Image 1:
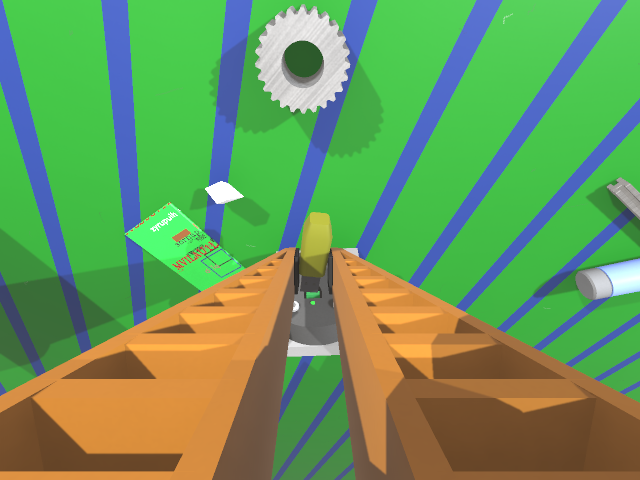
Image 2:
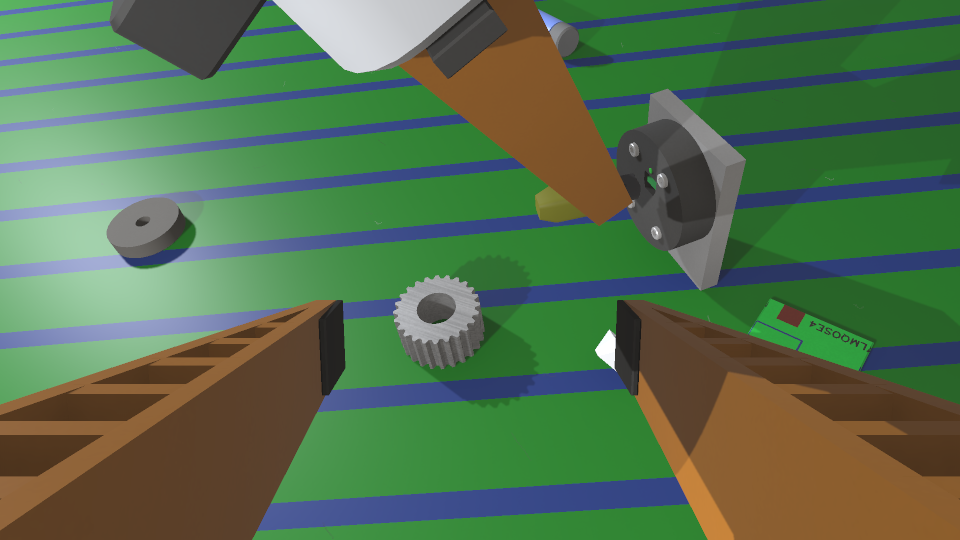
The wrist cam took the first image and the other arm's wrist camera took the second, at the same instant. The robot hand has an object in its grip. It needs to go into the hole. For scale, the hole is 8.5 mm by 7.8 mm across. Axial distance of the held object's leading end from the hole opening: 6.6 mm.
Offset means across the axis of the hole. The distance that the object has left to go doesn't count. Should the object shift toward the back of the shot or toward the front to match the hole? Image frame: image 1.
Toward the back
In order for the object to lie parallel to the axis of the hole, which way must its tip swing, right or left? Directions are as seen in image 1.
right
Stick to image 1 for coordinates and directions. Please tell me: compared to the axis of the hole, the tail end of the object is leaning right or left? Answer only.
right
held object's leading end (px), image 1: [308, 286]
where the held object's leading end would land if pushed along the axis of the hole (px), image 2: [652, 181]
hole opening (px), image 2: [649, 184]
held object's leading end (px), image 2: [636, 186]
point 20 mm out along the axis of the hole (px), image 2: [603, 200]
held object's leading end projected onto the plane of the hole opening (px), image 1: [309, 295]
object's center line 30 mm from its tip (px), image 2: [560, 202]
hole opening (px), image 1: [312, 291]
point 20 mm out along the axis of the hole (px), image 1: [310, 261]
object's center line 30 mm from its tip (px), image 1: [316, 235]
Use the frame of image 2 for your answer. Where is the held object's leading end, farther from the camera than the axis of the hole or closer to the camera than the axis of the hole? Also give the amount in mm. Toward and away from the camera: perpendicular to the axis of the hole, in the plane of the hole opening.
closer, 2.7 mm
